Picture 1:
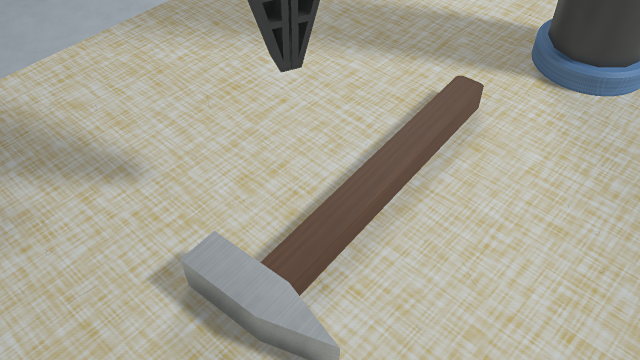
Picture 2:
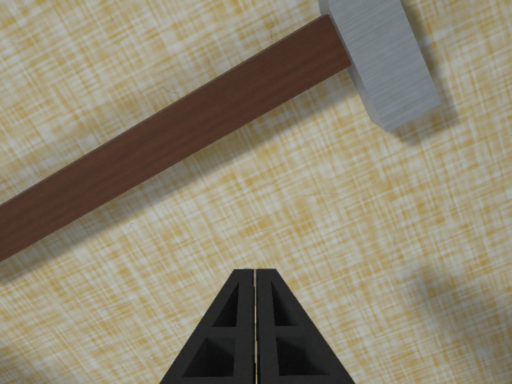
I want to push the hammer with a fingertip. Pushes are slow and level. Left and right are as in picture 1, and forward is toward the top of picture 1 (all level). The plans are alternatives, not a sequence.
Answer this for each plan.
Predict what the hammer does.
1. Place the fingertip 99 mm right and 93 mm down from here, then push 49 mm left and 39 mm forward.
It slides, and turns counterclockwise by about 20° (seen from above).
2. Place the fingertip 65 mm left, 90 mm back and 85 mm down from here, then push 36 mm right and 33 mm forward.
It slides, and turns clockwise by about 30° (seen from above).
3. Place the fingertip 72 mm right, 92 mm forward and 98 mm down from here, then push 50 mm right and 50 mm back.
It slides, and turns clockwise by about 15° (seen from above).
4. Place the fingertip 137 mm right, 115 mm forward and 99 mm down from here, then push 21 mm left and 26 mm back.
It slides along with almost no turn.
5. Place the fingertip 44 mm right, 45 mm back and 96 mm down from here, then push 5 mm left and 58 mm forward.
It slides, and turns counterclockwise by about 20° (seen from above).
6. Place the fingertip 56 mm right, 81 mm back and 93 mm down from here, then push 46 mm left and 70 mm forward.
It slides, and turns counterclockwise by about 35° (seen from above).
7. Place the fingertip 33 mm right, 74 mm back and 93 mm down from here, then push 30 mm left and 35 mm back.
It slides, and turns clockwise by about 25° (seen from above).
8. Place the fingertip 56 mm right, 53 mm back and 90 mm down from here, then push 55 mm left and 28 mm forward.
It slides, and turns counterclockwise by about 35° (seen from above).
